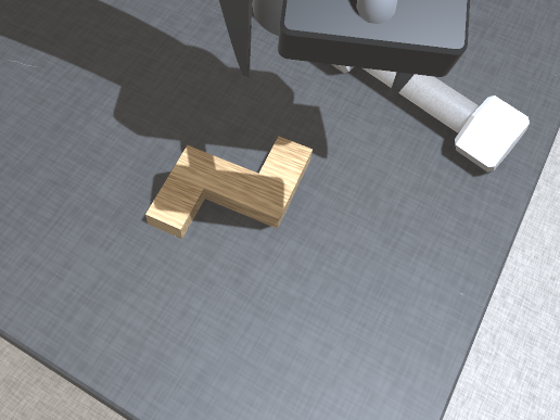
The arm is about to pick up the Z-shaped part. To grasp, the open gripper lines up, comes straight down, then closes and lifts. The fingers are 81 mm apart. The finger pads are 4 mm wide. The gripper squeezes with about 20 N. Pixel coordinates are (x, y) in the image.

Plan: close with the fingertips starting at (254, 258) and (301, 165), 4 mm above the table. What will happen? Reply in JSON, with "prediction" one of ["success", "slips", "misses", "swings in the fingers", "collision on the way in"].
{"prediction": "collision on the way in"}
